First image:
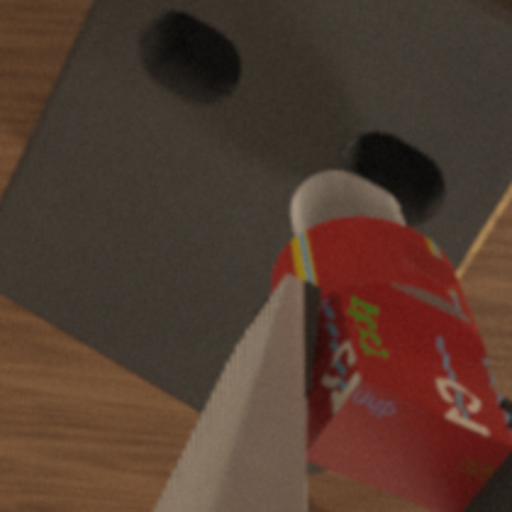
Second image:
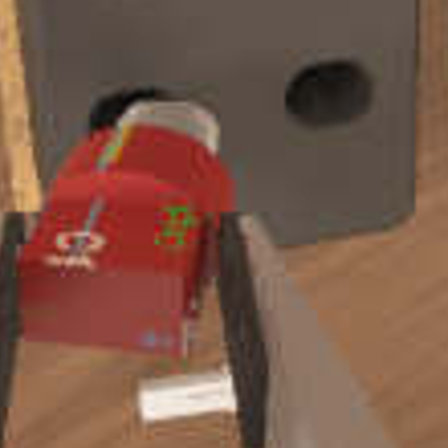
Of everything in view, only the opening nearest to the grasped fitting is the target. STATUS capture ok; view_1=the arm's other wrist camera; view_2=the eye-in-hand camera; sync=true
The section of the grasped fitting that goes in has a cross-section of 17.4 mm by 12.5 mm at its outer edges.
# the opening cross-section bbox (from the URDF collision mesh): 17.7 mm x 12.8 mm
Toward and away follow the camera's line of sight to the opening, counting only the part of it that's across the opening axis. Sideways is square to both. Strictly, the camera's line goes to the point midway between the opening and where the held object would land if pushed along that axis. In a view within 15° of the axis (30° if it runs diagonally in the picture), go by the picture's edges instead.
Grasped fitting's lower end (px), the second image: (169, 133)
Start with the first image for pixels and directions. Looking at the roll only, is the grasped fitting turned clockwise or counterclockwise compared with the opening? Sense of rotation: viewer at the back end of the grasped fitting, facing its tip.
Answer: Clockwise
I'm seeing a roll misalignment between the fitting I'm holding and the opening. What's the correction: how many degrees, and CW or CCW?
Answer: 4° CCW
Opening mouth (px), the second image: (136, 123)
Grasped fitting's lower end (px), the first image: (345, 212)
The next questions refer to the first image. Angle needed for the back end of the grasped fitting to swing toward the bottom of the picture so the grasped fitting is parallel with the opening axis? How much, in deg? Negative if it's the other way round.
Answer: -11
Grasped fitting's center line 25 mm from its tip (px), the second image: (144, 198)
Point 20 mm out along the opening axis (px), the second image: (159, 167)
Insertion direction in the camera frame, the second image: [-0.18, -0.33, 0.92]
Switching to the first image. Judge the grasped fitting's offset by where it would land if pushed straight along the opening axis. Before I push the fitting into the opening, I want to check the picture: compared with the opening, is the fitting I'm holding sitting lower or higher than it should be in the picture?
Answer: lower
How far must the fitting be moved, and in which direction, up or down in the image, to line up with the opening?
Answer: 1.4 mm up
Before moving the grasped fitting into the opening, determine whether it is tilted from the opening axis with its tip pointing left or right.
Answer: Left
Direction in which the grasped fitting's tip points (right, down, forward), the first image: [-0.16, -0.46, 0.87]
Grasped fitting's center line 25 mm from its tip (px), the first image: (369, 301)
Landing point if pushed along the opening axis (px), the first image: (363, 185)
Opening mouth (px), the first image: (390, 179)
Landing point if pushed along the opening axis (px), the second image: (151, 104)
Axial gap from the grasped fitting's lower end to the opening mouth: 14.5 mm
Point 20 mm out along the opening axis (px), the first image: (368, 215)
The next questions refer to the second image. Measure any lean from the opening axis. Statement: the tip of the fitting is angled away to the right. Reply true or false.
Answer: true
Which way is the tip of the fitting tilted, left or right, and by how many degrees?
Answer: Right, 20 degrees
